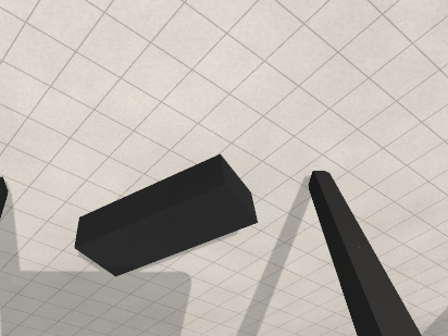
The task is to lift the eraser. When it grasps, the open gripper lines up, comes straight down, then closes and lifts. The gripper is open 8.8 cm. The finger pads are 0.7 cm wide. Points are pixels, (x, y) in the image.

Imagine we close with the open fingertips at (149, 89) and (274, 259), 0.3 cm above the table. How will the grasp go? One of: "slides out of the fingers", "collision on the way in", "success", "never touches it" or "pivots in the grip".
success
